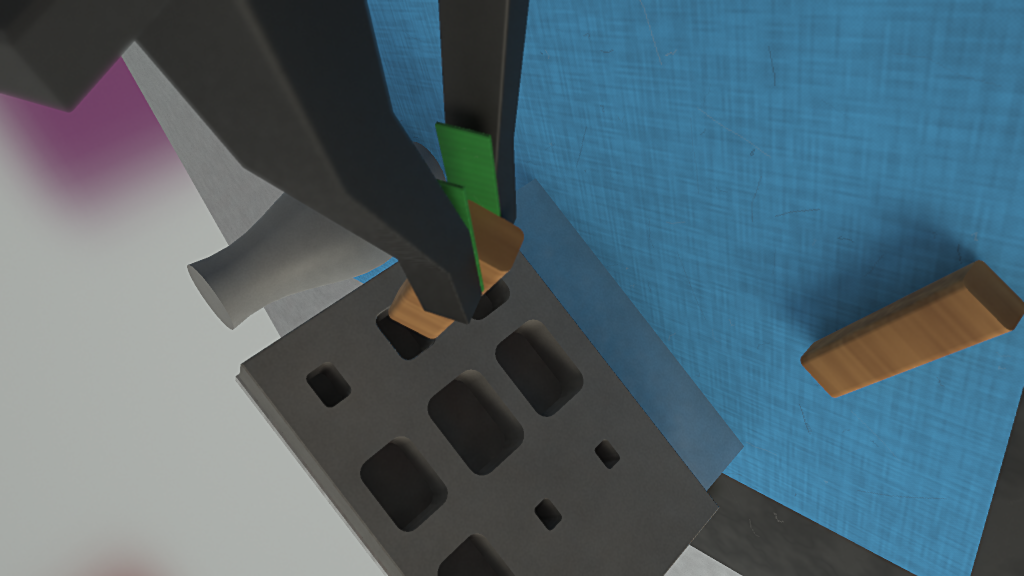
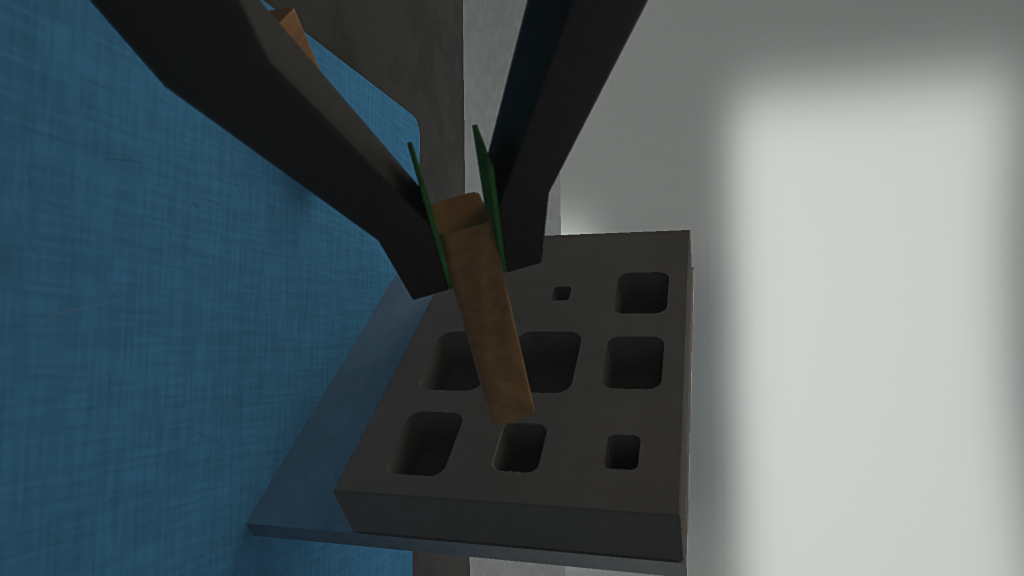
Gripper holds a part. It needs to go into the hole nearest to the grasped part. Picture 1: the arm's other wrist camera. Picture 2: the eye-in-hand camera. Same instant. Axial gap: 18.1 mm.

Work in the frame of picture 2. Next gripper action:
Roll the part 26.7° clockwise, as seen from its rear end. Move the part 0.5 mm farther from the camera. Then guide it straight in.
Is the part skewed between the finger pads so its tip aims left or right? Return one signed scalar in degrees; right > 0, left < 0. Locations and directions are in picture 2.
0.0
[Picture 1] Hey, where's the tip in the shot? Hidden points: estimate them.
[419, 311]
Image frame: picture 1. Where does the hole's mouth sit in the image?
[405, 329]
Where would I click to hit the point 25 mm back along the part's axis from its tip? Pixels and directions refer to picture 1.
[444, 282]
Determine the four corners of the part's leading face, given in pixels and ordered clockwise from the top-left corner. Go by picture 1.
[403, 281], [451, 307], [435, 341], [385, 315]
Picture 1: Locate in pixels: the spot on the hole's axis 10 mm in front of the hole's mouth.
[413, 320]
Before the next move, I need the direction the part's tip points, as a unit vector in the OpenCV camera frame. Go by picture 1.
[-0.37, 0.30, 0.88]
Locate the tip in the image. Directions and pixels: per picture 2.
[508, 400]
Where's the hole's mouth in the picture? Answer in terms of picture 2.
[519, 446]
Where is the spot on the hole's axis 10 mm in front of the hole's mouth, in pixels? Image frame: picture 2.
[513, 421]
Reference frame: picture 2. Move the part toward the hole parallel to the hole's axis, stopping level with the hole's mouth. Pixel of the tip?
[520, 448]
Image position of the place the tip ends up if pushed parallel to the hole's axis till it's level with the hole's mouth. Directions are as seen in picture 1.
[404, 328]
